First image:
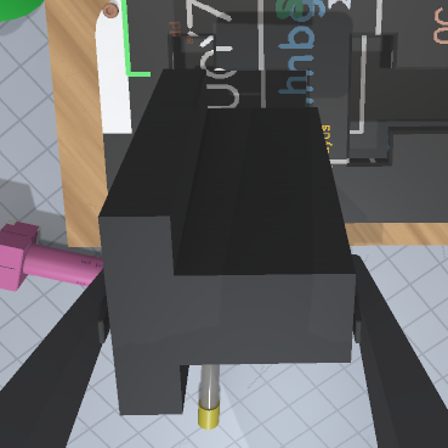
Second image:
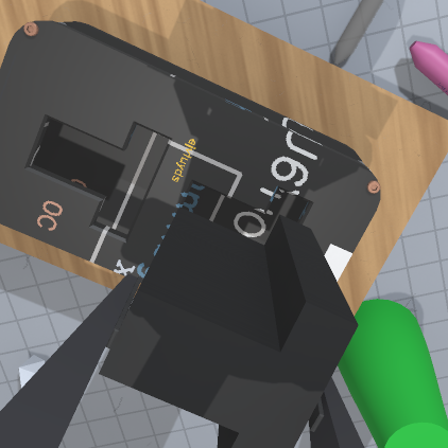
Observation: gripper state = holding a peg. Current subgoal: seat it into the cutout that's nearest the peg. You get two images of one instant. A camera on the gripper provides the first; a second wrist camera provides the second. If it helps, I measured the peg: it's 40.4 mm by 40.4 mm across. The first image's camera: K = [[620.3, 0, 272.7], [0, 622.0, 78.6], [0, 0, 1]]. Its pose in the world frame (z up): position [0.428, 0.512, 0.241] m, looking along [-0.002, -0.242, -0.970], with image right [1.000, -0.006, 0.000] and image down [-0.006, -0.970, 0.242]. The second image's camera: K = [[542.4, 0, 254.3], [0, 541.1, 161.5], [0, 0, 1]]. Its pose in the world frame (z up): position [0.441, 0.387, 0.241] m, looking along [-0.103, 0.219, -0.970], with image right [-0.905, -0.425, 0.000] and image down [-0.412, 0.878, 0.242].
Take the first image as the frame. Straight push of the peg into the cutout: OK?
Not yet. Swing the peg's tail end 2° left and 6° toward the camera, pivoting on its leading end. Move the peg 2 mm left and 1 mm toward the camera. Then guide it straight in.
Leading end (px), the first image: (242, 139)
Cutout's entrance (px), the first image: (240, 102)
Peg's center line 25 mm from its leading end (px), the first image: (239, 185)
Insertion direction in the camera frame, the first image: [0.00, -0.24, 0.97]
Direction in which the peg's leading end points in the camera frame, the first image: [-0.02, -0.34, 0.94]
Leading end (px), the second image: (226, 258)
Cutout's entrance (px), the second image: (234, 229)
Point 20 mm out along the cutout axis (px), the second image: (232, 250)
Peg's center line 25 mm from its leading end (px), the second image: (223, 287)
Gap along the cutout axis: 31 mm
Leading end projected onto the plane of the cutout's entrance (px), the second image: (230, 223)
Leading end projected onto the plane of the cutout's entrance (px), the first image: (247, 106)
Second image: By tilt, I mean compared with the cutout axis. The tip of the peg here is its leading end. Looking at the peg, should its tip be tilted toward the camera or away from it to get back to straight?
toward
